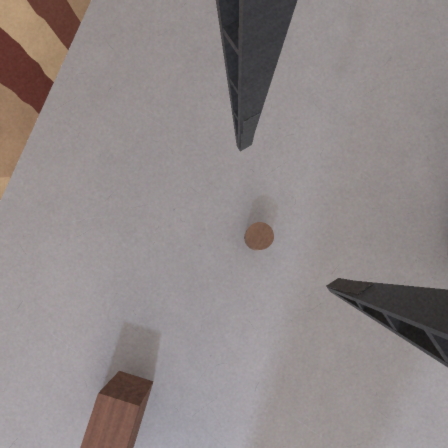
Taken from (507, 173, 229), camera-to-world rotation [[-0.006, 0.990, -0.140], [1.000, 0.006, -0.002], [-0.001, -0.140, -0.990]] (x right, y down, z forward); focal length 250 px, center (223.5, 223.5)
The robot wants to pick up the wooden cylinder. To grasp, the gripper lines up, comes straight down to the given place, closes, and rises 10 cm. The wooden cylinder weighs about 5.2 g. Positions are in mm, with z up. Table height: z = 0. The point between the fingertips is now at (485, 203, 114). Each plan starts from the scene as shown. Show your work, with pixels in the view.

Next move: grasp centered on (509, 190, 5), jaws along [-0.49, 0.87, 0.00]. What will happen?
Open fingertips: (206, 283) and (279, 242)
Their height above the table: 5 mm
Way in: clear.
The fingers overlap it by 15 mm from their tips.
They only catch its edge, so the first finger pushes it aside.
Answer: A finger catches its edge, and pushes it aside.

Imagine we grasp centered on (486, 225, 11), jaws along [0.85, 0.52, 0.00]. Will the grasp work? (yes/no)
Open fingertips: (260, 200) and (306, 272)
Their height above the table: 11 mm
Way in: clear.
Between the pads: nothing. They close 4 mm to the side of it.
Answer: no

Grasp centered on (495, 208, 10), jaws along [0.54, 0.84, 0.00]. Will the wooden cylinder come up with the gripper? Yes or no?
Open fingertips: (228, 222) and (300, 268)
Their height above the table: 10 mm
Way in: clear.
The fingers overlap it by 10 mm from their tips.
Width at the pads: 22 mm
Once gripped, the pads press on it about 5° from head-on.
Weight: about 5.2 g
Center of mass: (258, 236), 4 mm horizontally from the middle of where it's gripped
The pads can hold that.
Answer: Yes

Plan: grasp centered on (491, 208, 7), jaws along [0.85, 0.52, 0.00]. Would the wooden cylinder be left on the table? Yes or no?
Open fingertips: (241, 206) and (286, 278)
Their height above the table: 7 mm
Way in: clear.
The fingers overlap it by 13 mm from their tips.
Width at the pads: 22 mm
Once gripped, the pads press on it head-on.
Weight: about 5.2 g
Center of mass: (258, 236), 2 mm horizontally from the middle of where it's gripped
The pads can hold that.
Answer: No

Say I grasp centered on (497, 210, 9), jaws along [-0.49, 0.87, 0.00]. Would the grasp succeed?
Open fingertips: (229, 269) and (302, 228)
Their height above the table: 9 mm
Way in: clear.
The fingers overlap it by 11 mm from their tips.
They meet a corner or a slope.
That's too steep for friction to hold.
Answer: No

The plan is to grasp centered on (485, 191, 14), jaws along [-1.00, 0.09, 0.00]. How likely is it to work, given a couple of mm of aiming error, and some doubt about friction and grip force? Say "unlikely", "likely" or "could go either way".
Open fingertips: (241, 278) and (248, 192)
Their height above the table: 14 mm
Way in: clear.
The fingers overlap it by 6 mm from their tips.
They meet a corner or a slope.
That's too steep for friction to hold.
Answer: unlikely

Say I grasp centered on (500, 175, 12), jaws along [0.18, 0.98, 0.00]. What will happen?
Open fingertips: (184, 243) and (268, 259)
Their height above the table: 12 mm
Way in: clear.
Between the pads: nothing. They close 2 mm to the side of it.
Answer: The fingers miss it, and close on air.

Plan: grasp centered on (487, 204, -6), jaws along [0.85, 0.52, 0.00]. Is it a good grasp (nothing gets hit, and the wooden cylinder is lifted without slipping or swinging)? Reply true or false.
Open fingertips: (236, 205) and (277, 273)
Their height above the table: -6 mm
Way in: a finger hits the table at (276, 275).
Answer: false
